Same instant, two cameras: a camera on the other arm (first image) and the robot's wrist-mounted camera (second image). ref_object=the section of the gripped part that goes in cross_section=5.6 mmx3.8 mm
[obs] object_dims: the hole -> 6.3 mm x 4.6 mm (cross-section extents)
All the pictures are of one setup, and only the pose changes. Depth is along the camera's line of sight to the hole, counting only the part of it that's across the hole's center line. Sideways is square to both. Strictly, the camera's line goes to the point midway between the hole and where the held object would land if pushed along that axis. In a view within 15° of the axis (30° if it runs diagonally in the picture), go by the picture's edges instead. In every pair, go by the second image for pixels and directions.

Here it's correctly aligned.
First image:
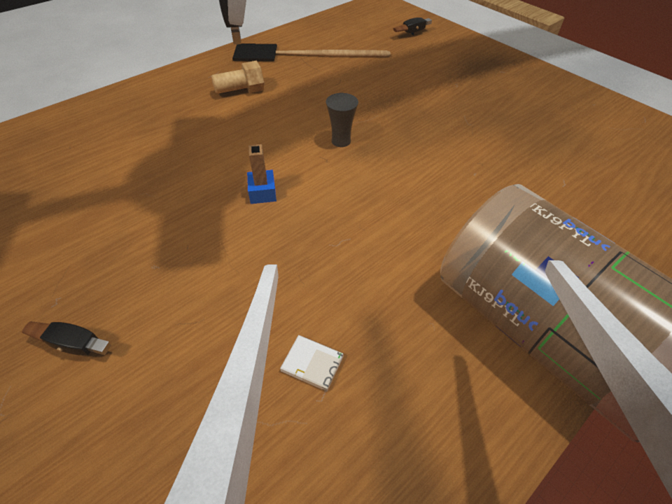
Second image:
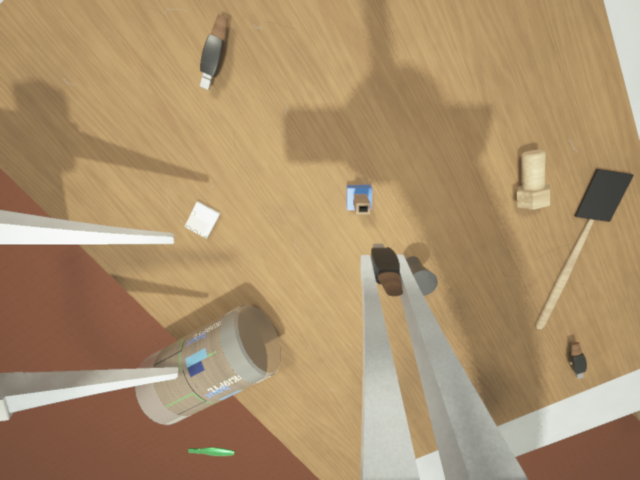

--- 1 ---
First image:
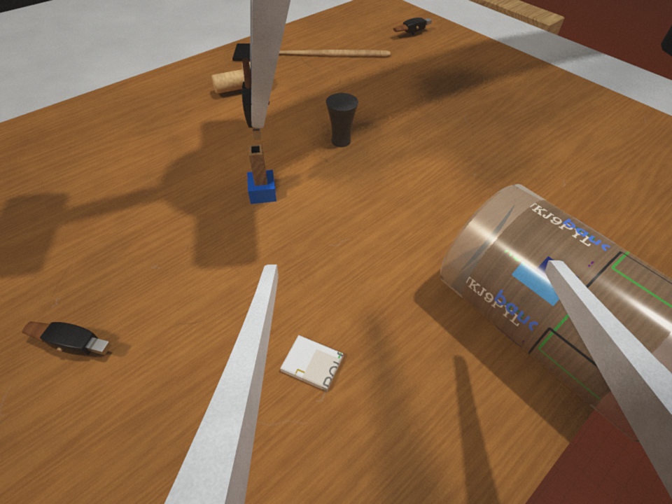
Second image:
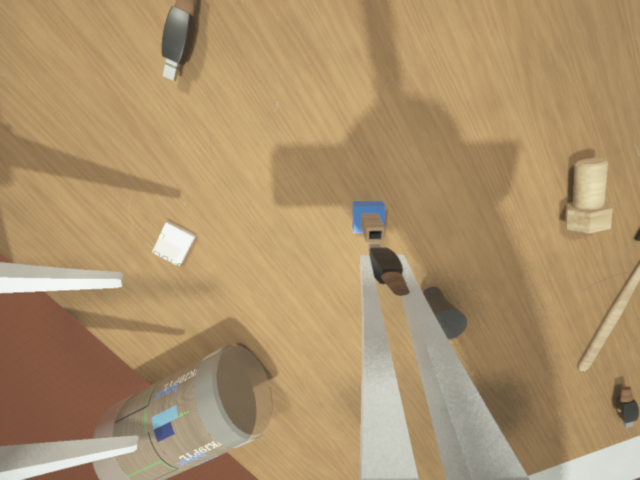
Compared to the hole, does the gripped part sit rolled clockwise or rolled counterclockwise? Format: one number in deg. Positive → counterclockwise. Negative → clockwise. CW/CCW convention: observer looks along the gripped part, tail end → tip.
-4
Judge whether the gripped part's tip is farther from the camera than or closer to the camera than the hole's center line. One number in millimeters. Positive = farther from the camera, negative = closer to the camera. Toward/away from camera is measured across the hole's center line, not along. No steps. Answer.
2
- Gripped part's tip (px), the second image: (373, 247)

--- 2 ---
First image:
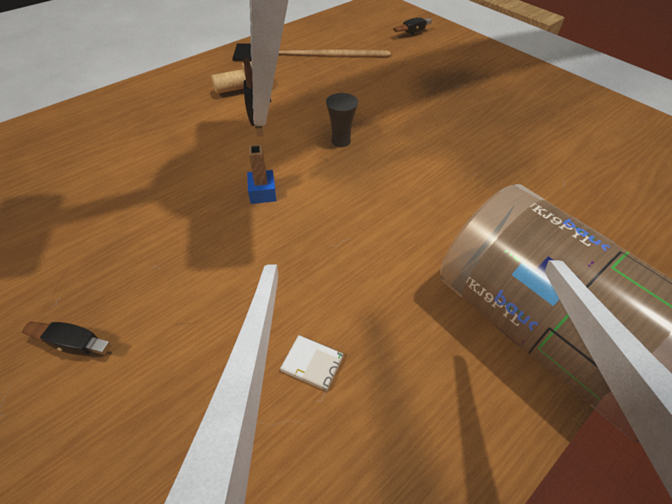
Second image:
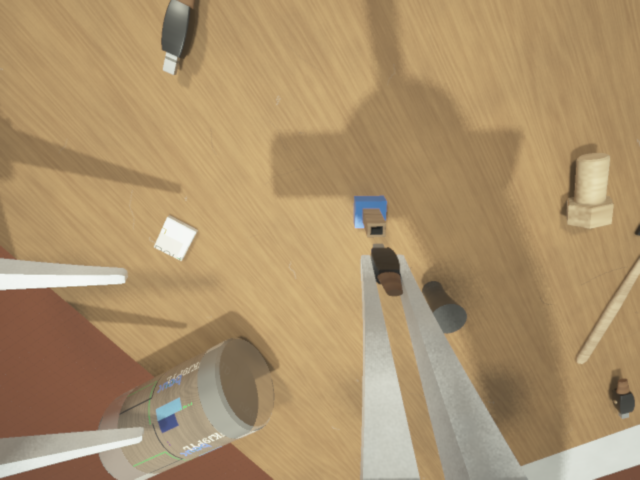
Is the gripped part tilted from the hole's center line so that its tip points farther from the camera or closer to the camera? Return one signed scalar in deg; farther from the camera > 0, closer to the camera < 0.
1
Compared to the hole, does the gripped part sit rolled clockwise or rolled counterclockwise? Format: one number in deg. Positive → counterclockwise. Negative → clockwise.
0
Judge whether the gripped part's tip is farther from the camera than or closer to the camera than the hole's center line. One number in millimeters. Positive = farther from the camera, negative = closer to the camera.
4
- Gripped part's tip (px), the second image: (377, 246)

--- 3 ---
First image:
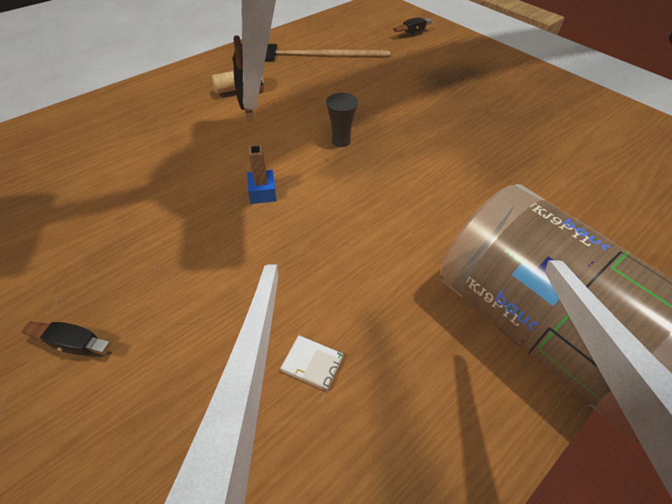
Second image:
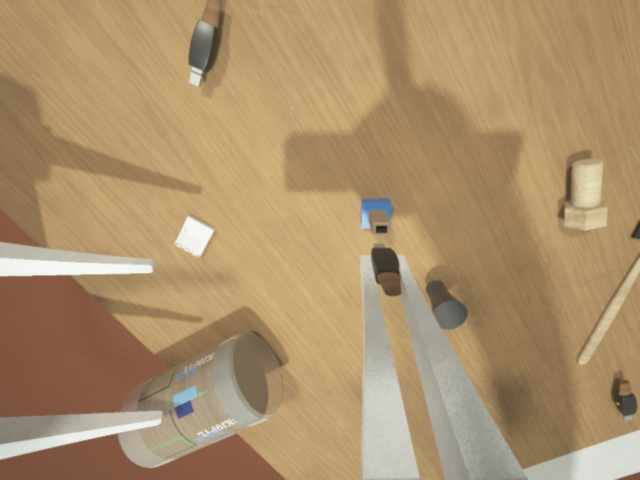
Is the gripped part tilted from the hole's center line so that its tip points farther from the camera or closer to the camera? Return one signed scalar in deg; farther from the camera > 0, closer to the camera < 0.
0
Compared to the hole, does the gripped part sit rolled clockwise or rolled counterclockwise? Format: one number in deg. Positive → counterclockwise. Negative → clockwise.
0
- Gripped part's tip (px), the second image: (378, 246)

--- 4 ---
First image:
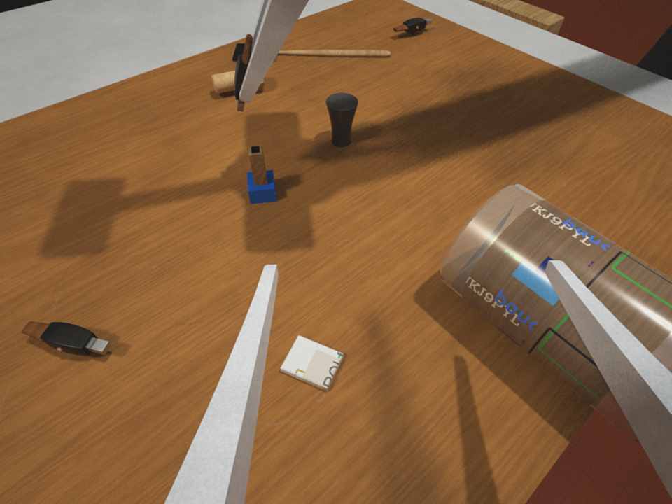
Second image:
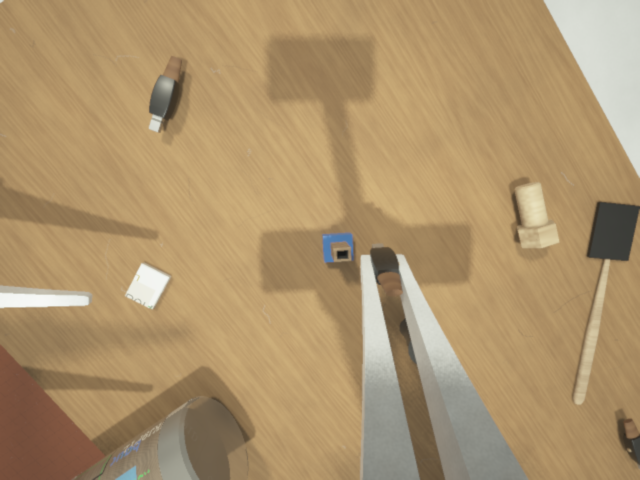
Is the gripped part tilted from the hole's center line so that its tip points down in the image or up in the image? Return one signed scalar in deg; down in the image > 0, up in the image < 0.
-16
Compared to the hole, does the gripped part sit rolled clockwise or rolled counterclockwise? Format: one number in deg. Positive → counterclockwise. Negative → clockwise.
2
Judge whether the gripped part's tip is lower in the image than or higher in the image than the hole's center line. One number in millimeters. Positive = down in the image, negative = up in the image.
-7
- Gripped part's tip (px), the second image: (377, 246)

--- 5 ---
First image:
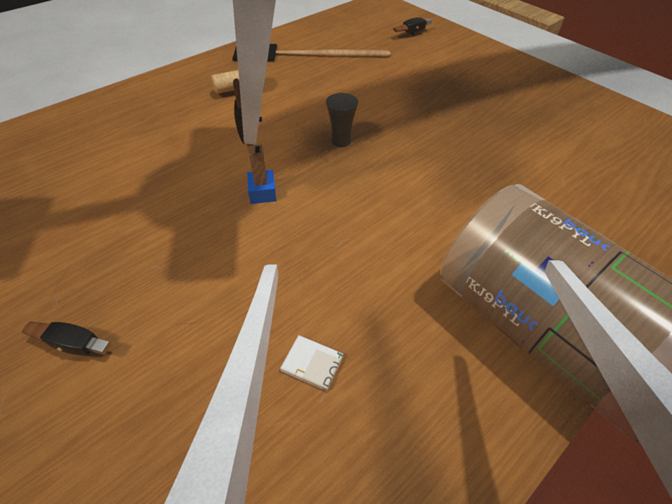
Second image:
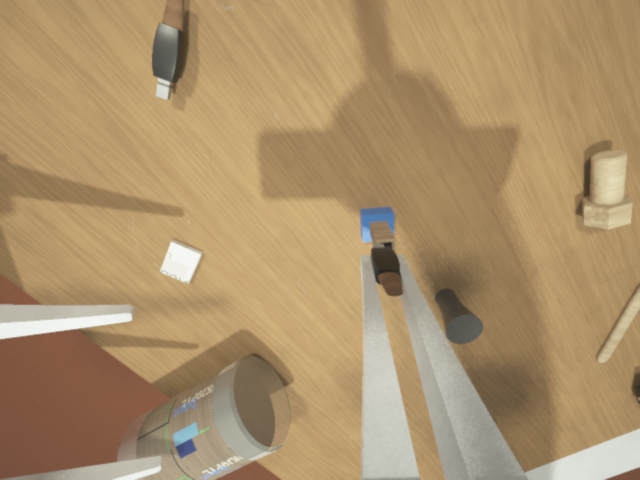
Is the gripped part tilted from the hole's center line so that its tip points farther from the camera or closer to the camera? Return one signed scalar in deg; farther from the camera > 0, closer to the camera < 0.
3
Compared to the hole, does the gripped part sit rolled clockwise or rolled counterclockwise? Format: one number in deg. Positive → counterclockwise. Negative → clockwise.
-3
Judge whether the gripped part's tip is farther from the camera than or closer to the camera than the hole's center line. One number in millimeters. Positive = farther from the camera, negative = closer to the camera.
-3
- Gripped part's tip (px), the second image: (377, 246)
